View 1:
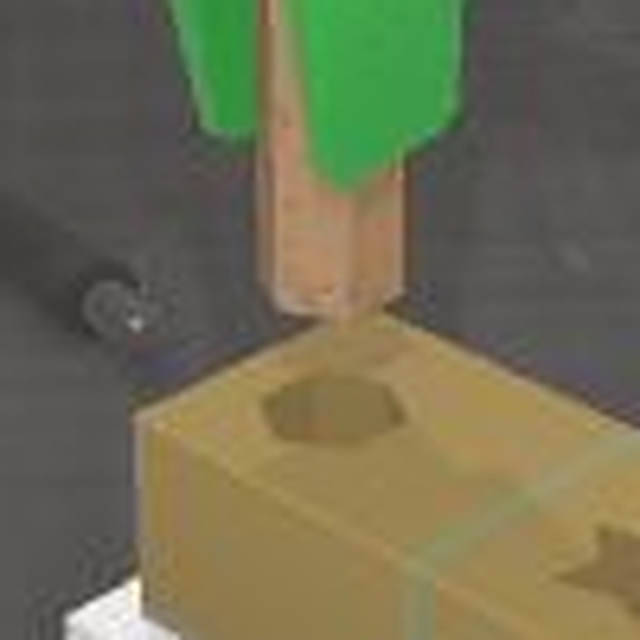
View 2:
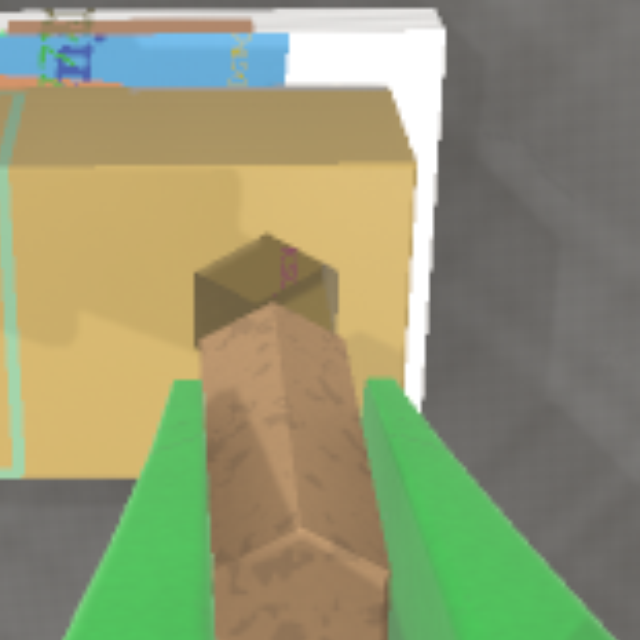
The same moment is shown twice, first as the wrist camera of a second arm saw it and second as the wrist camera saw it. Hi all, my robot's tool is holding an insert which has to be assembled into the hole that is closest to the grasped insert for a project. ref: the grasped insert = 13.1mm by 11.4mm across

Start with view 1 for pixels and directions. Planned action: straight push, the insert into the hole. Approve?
Yes. It's lined up and straight, so slide it straight in.
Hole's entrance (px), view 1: (331, 410)
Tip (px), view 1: (330, 289)
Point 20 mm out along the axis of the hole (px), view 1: (328, 210)
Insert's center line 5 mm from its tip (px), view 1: (329, 239)
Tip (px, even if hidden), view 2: (271, 374)
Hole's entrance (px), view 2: (265, 310)
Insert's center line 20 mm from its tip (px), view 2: (285, 503)
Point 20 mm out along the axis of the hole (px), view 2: (278, 420)
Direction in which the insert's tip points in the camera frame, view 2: [-0.01, -0.47, 0.88]
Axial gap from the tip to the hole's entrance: 12 mm
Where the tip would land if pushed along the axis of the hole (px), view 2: (264, 309)
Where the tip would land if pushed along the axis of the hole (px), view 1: (332, 410)
